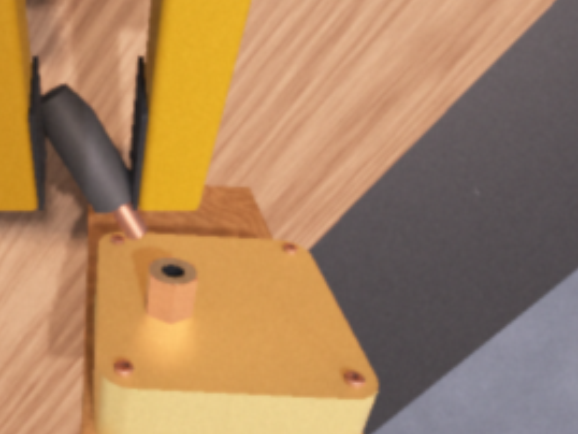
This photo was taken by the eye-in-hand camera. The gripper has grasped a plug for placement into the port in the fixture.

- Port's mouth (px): (172, 271)
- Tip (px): (138, 234)
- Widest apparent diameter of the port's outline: 24 px
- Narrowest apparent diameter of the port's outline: 13 px
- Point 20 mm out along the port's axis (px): (183, 196)
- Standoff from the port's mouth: 9.5 mm
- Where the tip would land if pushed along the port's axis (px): (135, 268)

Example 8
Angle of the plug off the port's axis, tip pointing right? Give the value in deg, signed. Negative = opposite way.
32.0

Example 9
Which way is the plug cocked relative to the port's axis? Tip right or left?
Right
